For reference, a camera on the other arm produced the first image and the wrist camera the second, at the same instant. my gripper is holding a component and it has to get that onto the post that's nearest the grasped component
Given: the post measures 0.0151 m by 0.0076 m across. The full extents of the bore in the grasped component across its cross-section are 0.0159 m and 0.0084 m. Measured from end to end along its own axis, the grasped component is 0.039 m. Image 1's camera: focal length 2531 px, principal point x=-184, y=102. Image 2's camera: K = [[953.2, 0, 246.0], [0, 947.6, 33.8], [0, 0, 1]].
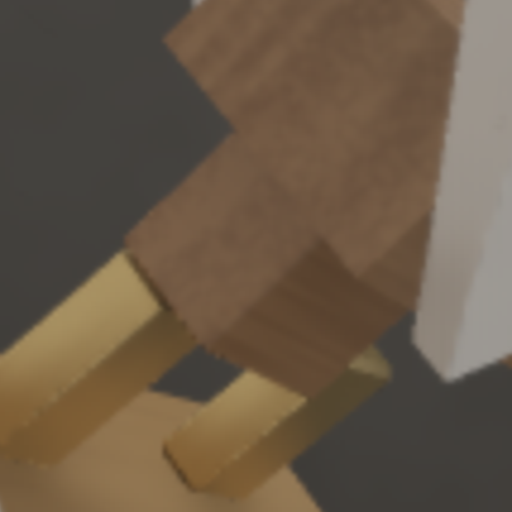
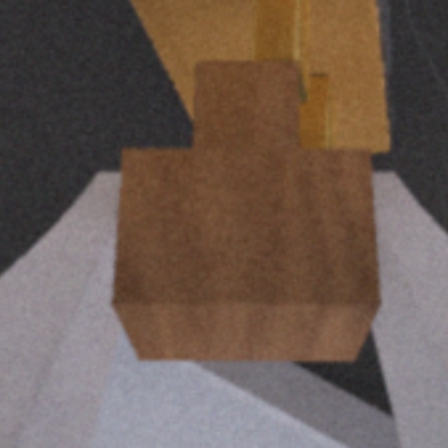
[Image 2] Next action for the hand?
Swing the component's back end 3 deg left, pivoting on its leading end. Twist it 10 deg counterclockwise, as seen from its back end. Move the component 5.4 mm right and 1.8 mm toward the camera. Then push it straight on.
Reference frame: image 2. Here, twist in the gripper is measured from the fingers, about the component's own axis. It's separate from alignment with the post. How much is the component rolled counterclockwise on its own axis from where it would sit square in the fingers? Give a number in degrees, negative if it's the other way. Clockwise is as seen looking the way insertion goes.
0
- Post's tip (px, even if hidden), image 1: x=179, y=282
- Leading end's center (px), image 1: x=217, y=321
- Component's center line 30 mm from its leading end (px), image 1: x=434, y=116
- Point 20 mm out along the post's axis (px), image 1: x=326, y=154
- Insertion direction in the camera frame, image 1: [-0.70, 0.66, 0.29]
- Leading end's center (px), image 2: x=246, y=94
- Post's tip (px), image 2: x=279, y=87
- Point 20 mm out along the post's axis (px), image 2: x=275, y=205
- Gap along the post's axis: 0.6 mm
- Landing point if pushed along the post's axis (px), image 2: x=246, y=90
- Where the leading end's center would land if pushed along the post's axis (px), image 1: x=213, y=325
